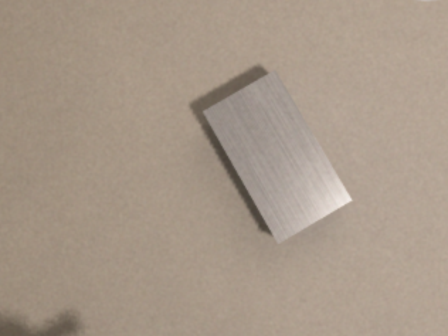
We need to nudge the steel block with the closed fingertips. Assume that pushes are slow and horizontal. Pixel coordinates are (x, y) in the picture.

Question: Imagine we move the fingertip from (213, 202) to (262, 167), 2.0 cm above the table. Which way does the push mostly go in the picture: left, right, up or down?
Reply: right

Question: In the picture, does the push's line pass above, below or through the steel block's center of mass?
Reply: Through it

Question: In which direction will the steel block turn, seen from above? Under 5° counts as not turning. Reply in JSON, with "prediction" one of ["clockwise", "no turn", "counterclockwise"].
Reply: {"prediction": "no turn"}
